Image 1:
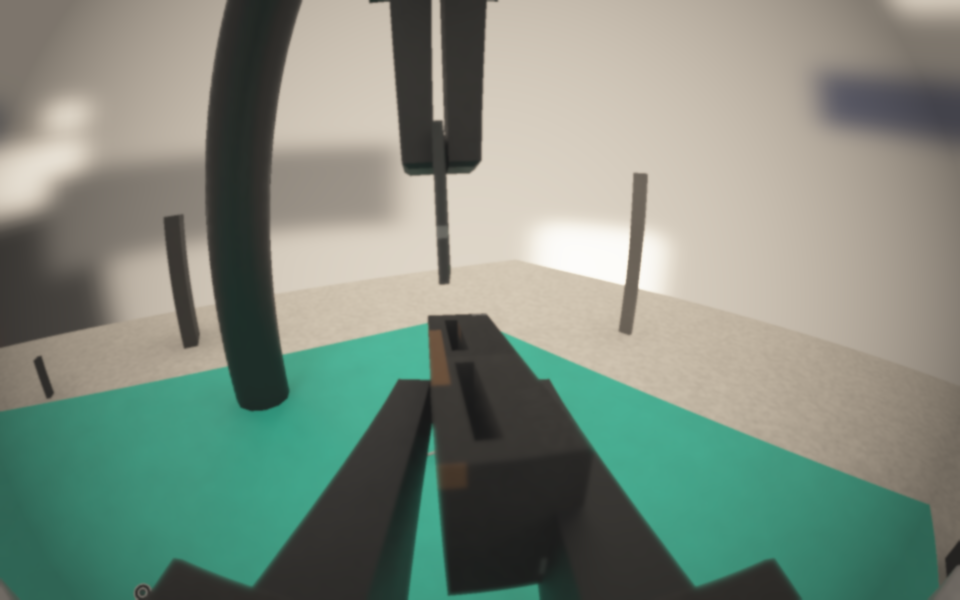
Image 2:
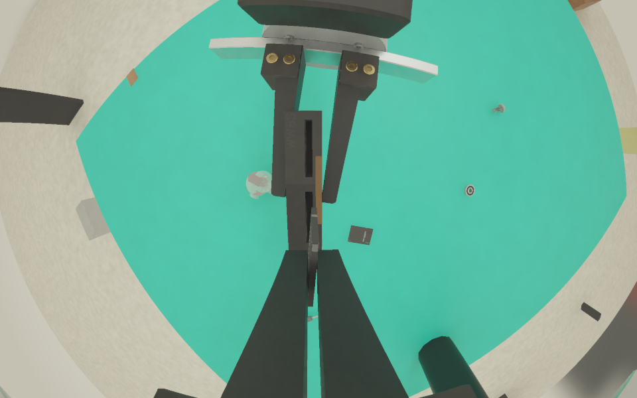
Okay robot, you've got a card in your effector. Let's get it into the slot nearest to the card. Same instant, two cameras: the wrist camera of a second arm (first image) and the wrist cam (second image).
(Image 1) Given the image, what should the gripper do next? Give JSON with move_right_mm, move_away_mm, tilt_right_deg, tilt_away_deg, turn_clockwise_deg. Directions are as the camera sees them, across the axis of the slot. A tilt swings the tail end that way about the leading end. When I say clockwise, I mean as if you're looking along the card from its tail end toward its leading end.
{"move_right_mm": 1.7, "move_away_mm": -2.9, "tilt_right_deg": 2, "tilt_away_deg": 0, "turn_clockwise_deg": -5}
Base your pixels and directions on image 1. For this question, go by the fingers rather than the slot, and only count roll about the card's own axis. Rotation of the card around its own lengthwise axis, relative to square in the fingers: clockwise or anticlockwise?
Clockwise
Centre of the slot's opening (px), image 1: [454, 332]
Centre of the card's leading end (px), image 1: [445, 277]
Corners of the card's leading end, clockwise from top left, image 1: [442, 272], [451, 272], [449, 284], [438, 285]
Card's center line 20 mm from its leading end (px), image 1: [441, 187]
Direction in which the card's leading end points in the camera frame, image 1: [0.04, 0.98, 0.18]
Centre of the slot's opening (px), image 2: [309, 218]
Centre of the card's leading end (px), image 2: [311, 234]
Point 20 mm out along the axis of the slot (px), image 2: [307, 235]
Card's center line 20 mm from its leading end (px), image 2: [312, 258]
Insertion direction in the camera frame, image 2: [0.02, -0.26, 0.97]
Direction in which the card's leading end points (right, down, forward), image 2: [-0.01, -0.26, 0.96]
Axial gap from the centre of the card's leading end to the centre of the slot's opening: 12 mm
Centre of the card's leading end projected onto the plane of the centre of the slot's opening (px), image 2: [312, 224]
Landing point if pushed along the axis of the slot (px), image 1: [447, 329]
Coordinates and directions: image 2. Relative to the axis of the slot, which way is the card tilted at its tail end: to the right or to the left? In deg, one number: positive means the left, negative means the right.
-2
